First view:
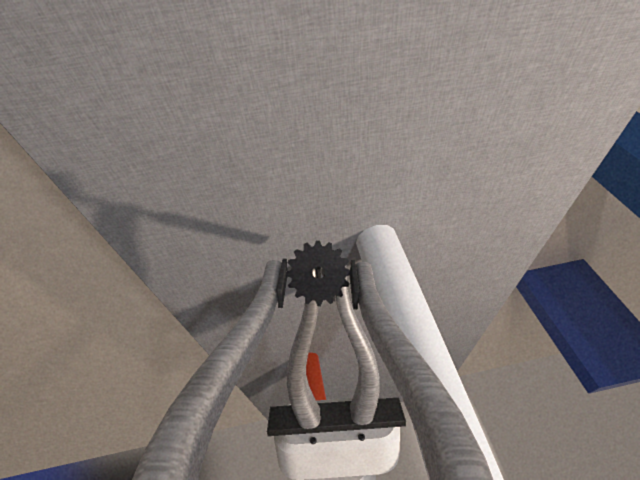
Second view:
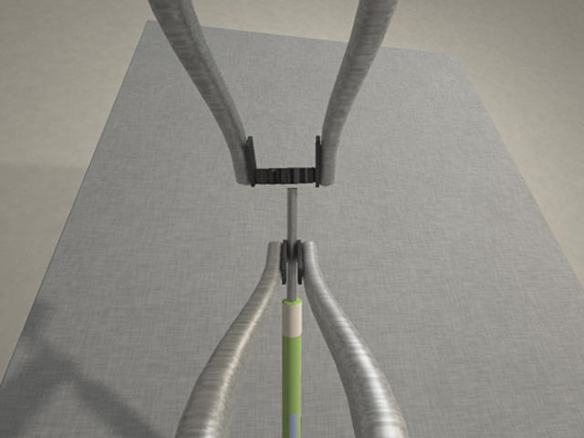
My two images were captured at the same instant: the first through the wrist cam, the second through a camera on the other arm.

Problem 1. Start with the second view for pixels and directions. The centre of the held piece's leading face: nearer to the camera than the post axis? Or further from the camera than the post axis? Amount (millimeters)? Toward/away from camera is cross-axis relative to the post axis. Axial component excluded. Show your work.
Leading end at (285, 183), post at (292, 187)
Gap along the axis ≈ 2.4 mm
Pushed straight on, it lands at (285, 187)
Its miss has a component of 0.0 px further from the camera
Scale that way ≈ 0.11 px/mm
Offset = 0.0 / 0.11 = 0.0 mm
=> 0.0 mm

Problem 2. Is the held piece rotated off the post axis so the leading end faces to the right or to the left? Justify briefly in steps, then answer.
Leading end at (285, 183)
10 mm back along its center line: (284, 163)
If it were straight, that would be at (285, 163)
The difference has a component of 0.6 px to the left
At about 1.95 px/mm, that's 0.6 / 1.95 = 0.3 mm
Its back end leans asin(0.3 / 10) = 2° that way, so its leading end points to the right
=> right

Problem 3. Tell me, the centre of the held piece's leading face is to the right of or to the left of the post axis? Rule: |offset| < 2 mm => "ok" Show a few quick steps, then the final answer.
Leading end at (285, 183), post at (292, 187)
Gap along the axis ≈ 2.4 mm
Pushed straight on, it lands at (285, 187)
Its miss has a component of 6.9 px to the left
Scale that way ≈ 1.93 px/mm
Offset = 6.9 / 1.93 = 3.6 mm
=> left

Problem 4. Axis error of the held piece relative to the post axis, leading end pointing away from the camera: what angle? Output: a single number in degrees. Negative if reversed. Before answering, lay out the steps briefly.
If it were straight, the held piece would be seen about 88° from end-on
It's seen about 88° from end-on
Its back end leans 88 - 88 = 0°
=> 0
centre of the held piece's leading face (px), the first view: (318, 271)
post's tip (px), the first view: (325, 271)
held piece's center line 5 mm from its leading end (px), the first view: (318, 272)
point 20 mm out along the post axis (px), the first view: (326, 275)
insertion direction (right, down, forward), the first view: [0.00, 0.01, 1.00]
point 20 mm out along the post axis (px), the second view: (292, 148)
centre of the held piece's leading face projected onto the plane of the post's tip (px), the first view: (318, 271)

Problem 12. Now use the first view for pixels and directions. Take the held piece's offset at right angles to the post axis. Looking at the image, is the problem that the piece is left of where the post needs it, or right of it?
It's left of it.

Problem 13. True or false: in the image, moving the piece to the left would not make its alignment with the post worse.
False

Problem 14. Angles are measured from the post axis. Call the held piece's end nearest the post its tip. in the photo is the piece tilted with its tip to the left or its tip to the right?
right
